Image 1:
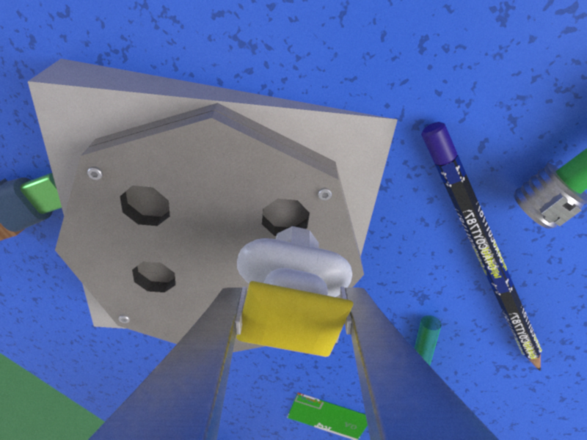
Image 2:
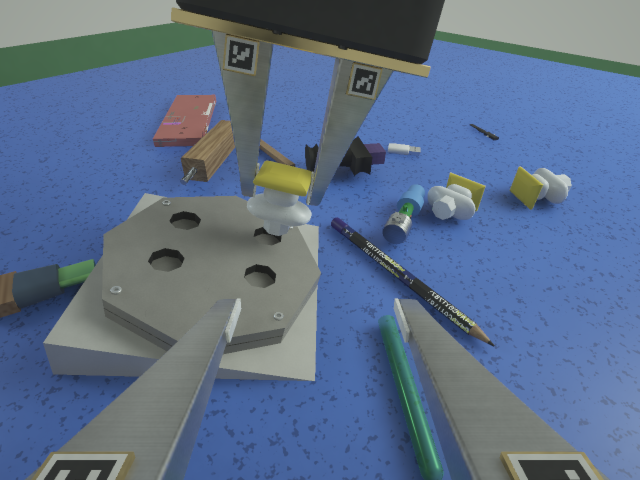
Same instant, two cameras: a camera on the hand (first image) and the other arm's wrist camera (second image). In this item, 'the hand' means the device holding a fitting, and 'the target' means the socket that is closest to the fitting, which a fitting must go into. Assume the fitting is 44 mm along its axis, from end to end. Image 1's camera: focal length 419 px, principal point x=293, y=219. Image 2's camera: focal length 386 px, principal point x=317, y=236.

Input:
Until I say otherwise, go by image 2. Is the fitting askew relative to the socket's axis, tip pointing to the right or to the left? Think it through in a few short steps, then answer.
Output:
Tip at x=276, y=228
30 mm back along its center line: x=282, y=190
If it were straight, that would be at x=284, y=191
The difference has a component of 1.7 px to the left
At about 1.61 px/mm, that's 1.7 / 1.61 = 1.1 mm
Its back end leans asin(1.1 / 30) = 2° that way, so its tip points to the right
Answer: Right
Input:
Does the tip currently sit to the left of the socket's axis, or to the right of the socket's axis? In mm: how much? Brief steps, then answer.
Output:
Tip at x=276, y=228, socket at x=267, y=235
Gap along the axis ≈ 11.0 mm
Pushed straight in, it lands at x=273, y=240
Its miss has a component of 6.8 px to the right
Scale that way ≈ 1.45 px/mm
Offset = 6.8 / 1.45 = 4.7 mm
Answer: 4.7 mm right
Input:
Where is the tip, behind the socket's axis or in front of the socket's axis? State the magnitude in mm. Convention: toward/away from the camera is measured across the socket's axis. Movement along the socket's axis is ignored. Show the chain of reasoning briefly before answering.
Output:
Image 2: tip at x=276, y=228, socket at x=267, y=235
Image 1: tip at x=296, y=243, socket at x=285, y=218
Let g be the gap along the axis, d the offset away from image 2's camera, and s the offset to the right in image 2
s ≈ 4.7 mm
In image 2 it looks 6.2 mm out along the axis: 0.77 g + 0.63 d - 0.01 s = 6.2
In image 1 it looks 9.7 mm out along the axis: 0.59 g - 0.8 d + 0.07 s = 9.7
Solving: g = 11.0 mm, d = -3.6 mm
Answer: 3.6 mm in front
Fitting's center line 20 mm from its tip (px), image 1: x=294, y=278
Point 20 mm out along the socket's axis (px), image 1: x=284, y=250
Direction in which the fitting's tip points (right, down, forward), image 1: [0.03, -0.58, 0.81]
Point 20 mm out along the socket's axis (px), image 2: x=272, y=212
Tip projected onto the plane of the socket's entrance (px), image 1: x=295, y=226
